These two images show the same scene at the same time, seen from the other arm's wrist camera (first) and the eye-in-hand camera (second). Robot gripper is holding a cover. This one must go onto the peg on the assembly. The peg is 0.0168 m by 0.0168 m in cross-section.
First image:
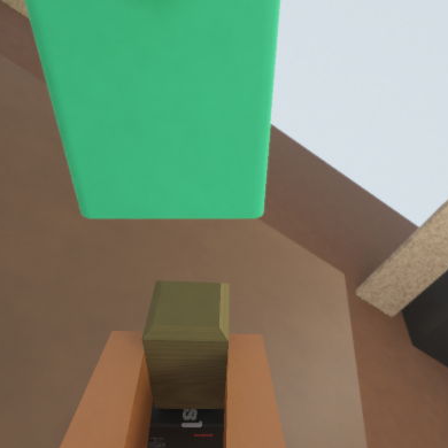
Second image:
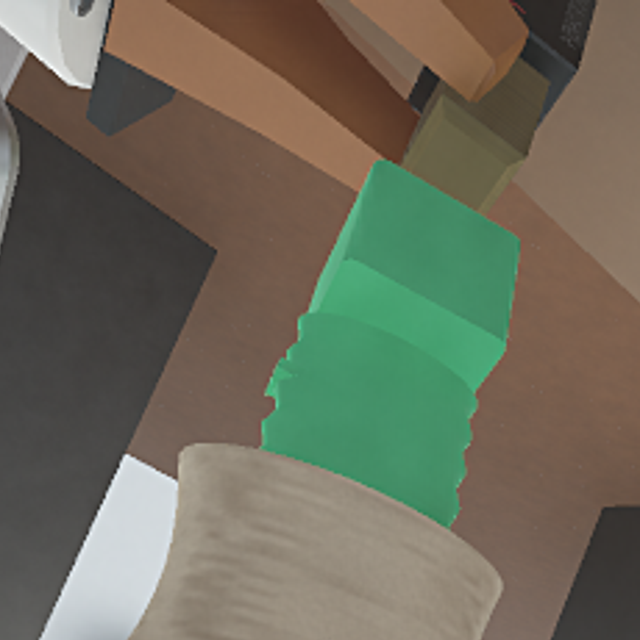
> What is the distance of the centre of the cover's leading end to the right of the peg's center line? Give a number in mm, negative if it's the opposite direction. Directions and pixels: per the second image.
-1

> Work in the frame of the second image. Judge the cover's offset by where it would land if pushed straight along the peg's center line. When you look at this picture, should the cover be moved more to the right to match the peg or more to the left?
right

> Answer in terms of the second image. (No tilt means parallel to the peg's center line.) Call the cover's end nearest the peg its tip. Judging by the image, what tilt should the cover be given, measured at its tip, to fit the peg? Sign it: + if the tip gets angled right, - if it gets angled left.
4.2°

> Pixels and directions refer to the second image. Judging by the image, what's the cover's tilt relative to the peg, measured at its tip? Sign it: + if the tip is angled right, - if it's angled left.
-4.2°

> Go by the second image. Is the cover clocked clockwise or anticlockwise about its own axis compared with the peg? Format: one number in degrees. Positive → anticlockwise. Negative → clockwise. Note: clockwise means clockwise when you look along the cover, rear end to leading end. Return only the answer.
+3.3

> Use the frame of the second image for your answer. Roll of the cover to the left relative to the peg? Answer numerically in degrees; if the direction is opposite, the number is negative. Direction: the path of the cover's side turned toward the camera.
+3.3

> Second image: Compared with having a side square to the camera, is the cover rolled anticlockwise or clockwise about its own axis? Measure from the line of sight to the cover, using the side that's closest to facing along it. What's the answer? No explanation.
Clockwise
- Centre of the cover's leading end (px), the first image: [179, 182]
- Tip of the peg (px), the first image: [189, 302]
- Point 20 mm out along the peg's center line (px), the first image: [186, 221]
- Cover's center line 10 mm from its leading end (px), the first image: [174, 114]
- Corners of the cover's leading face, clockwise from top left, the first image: [115, 154], [248, 156], [264, 220], [78, 220]
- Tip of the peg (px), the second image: [455, 174]
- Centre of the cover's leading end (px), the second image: [416, 264]
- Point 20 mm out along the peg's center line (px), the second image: [430, 241]
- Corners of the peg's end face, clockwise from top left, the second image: [443, 117], [508, 166], [466, 226], [405, 182]
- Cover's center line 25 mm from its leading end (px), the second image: [388, 373]
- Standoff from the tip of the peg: 28 mm
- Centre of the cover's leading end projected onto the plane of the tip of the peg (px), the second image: [453, 168]
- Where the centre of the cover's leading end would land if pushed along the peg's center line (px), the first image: [185, 305]
